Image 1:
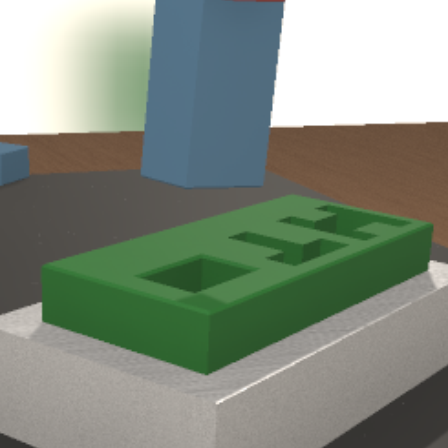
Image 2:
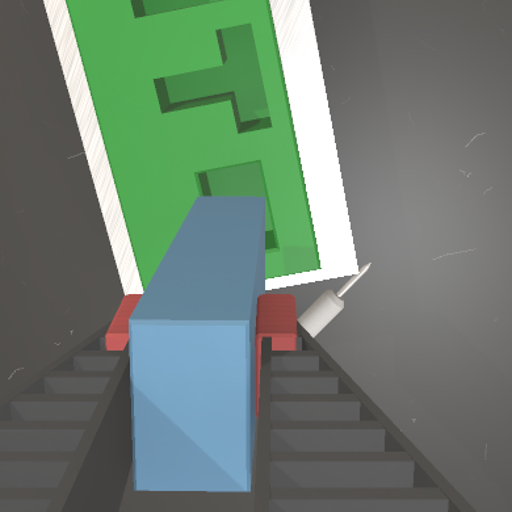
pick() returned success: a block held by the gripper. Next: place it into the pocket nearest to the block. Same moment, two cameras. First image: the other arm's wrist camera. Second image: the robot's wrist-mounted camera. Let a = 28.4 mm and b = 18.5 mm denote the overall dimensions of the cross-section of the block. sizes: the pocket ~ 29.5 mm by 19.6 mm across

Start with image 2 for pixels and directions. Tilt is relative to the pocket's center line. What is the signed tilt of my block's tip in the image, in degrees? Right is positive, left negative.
2°
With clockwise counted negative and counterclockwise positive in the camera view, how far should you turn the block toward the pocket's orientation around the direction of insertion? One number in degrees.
+11°
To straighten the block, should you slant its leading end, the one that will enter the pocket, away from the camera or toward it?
toward
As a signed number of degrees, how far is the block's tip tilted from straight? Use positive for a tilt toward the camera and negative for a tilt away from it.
-5°
